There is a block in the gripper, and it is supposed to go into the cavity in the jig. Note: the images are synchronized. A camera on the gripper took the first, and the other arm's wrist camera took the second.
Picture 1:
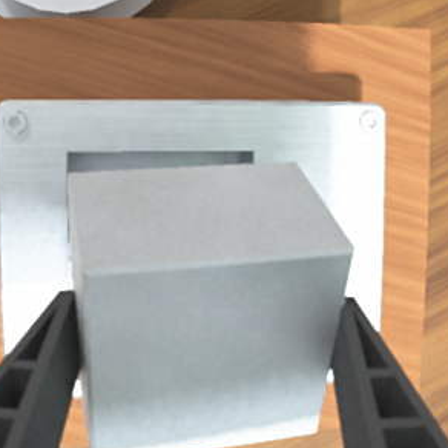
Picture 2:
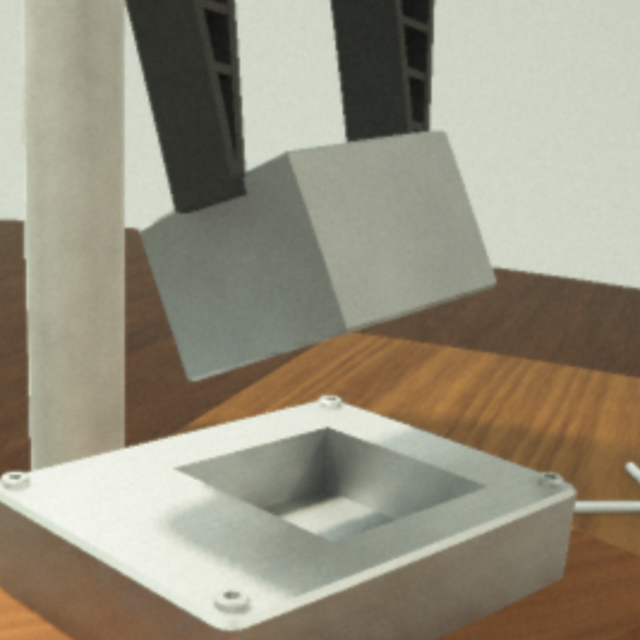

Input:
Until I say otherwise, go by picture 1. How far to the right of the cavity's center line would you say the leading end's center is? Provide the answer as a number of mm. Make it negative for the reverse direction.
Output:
0.3

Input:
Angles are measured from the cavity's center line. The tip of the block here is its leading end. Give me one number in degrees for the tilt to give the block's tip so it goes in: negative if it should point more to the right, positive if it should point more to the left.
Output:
-5°

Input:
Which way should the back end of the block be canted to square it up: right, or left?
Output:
It should be canted left.

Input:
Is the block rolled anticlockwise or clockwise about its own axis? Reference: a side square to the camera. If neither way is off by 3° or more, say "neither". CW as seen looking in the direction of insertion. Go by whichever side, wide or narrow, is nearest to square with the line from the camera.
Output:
Clockwise

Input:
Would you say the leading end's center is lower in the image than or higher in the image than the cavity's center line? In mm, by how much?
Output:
Higher, 1.5 mm

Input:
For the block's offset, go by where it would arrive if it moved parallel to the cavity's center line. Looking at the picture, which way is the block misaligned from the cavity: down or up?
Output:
Up

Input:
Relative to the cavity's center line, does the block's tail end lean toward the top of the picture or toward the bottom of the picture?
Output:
Down

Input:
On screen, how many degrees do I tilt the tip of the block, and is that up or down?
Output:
24°, down

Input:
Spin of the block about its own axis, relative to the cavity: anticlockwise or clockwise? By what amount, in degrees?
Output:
Anticlockwise, 1°
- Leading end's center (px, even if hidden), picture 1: (178, 261)
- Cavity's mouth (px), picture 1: (161, 245)
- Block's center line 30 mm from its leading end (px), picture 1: (212, 354)
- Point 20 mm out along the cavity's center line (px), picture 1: (171, 259)
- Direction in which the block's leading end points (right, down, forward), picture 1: [-0.26, -0.47, 0.84]
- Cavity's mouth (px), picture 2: (330, 477)
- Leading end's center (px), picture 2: (343, 334)
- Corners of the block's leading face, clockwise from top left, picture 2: (194, 381), (340, 334), (492, 288), (348, 333)
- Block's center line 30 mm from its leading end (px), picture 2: (296, 192)
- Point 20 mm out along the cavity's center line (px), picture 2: (336, 385)
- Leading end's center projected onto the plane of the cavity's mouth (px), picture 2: (334, 479)
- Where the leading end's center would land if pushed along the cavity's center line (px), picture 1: (163, 239)

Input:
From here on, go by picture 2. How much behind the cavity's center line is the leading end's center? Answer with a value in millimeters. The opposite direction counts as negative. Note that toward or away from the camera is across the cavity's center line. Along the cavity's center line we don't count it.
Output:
-1.3
